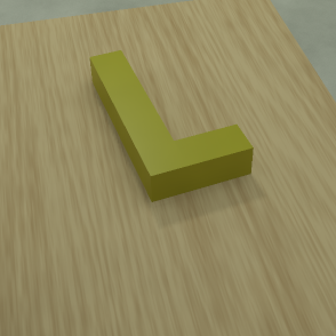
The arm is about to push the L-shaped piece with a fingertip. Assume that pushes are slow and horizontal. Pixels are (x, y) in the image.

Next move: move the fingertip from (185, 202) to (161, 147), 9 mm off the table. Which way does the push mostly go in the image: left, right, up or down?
up

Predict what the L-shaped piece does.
It slides along with almost no turn.
